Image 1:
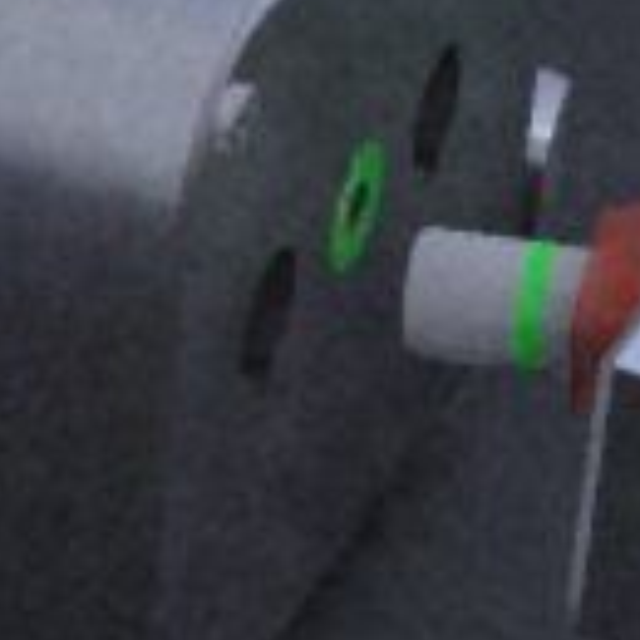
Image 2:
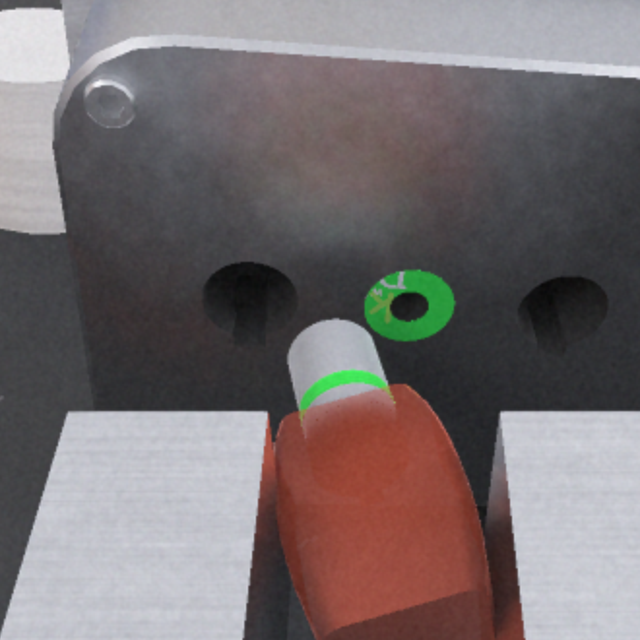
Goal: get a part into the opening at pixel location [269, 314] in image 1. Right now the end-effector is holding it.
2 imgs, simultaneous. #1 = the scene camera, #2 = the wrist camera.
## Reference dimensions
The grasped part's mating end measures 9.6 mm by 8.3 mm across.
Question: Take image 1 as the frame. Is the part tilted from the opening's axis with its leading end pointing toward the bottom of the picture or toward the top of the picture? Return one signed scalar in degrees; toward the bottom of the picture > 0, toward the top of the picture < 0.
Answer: 8
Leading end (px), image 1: [415, 288]
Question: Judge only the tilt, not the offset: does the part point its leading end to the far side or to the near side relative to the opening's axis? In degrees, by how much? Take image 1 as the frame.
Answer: Near side, 5 degrees
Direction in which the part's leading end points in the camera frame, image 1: [-0.99, -0.13, 0.10]
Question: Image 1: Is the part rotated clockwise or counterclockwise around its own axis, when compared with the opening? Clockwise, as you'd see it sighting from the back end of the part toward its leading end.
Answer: Counterclockwise
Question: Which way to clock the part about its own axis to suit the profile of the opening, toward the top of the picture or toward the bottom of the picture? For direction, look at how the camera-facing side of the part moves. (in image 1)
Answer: Up
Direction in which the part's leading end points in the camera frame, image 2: [-0.21, -0.66, 0.72]
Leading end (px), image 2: [330, 353]
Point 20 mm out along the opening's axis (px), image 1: [554, 395]
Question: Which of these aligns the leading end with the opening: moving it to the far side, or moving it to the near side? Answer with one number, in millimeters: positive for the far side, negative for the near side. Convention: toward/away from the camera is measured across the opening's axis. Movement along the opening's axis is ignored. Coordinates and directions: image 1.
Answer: -7
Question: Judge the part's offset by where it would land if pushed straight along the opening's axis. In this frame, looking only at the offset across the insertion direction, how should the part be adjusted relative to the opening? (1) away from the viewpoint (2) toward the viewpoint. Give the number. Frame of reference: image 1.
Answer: 2
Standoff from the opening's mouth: 7 mm
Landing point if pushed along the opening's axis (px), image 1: [313, 259]
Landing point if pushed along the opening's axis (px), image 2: [328, 303]
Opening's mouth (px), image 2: [250, 300]
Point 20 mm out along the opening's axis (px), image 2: [242, 451]
